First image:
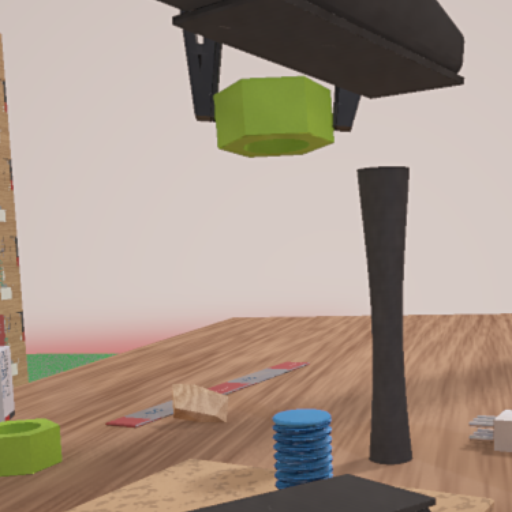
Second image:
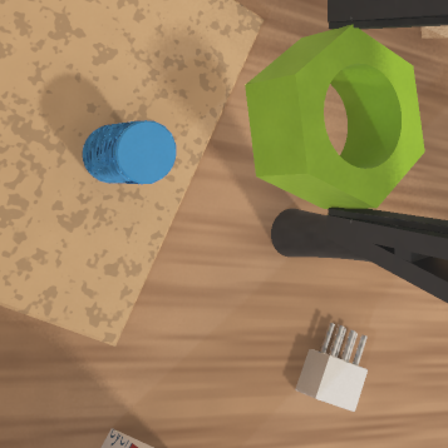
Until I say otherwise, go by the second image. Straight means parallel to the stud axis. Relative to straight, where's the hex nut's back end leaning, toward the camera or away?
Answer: It's leaning away from the camera.

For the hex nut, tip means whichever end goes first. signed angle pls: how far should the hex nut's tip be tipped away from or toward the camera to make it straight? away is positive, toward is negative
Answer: +5°

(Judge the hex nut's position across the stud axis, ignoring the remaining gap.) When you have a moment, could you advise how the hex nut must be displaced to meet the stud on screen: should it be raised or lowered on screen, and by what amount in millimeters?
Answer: Lowered, 4 mm

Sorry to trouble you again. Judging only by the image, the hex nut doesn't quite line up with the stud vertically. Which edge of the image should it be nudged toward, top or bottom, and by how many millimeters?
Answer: Bottom, 4 mm

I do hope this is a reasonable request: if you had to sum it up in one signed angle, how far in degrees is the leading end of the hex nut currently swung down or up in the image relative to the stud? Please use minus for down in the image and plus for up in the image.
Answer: -2°

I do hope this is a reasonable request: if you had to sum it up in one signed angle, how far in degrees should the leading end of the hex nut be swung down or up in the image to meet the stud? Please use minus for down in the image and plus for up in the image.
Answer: +2°
